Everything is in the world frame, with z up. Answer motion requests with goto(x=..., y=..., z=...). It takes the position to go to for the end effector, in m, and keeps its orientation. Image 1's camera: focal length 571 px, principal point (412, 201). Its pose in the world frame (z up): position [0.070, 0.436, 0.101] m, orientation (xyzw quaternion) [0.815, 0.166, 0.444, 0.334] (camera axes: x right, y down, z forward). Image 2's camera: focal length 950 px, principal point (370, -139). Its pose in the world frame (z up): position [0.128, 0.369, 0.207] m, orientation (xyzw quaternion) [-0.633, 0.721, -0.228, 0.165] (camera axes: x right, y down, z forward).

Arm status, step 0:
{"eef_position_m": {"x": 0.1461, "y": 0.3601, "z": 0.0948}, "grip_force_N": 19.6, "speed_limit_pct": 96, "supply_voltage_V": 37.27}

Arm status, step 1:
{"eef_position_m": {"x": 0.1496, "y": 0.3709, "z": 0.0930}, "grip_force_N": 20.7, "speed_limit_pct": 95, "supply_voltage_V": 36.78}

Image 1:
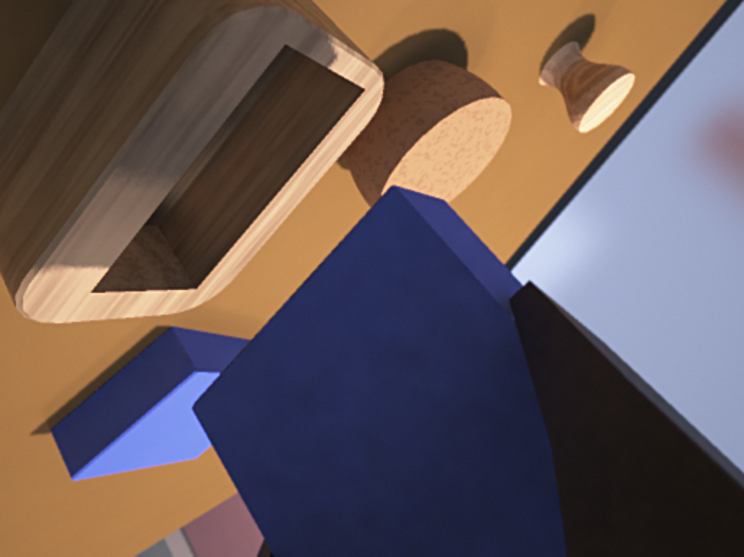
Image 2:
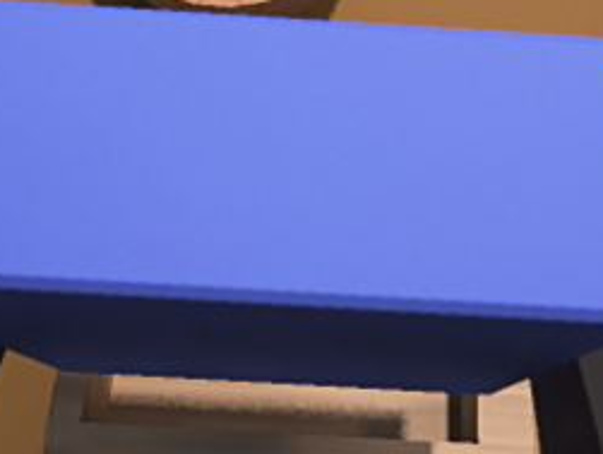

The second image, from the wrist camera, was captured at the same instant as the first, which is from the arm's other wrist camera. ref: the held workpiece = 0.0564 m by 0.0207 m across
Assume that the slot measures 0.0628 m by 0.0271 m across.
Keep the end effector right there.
goto(x=0.1496, y=0.3709, z=0.0930)

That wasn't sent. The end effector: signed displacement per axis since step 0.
{"x": 0.0035, "y": 0.0108, "z": -0.0018}

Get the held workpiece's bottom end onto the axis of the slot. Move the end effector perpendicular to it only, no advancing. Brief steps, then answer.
Now at {"x": 0.1496, "y": 0.3709, "z": 0.0930}
Move by {"x": -0.0015, "y": 0.0004, "z": 0.0000}
x: 0.1496 - 0.0015 = 0.1481
y: 0.3709 + 0.0004 = 0.3713
z: 0.0930 + 0.0000 = 0.0930
So: goto(x=0.1481, y=0.3713, z=0.0930)
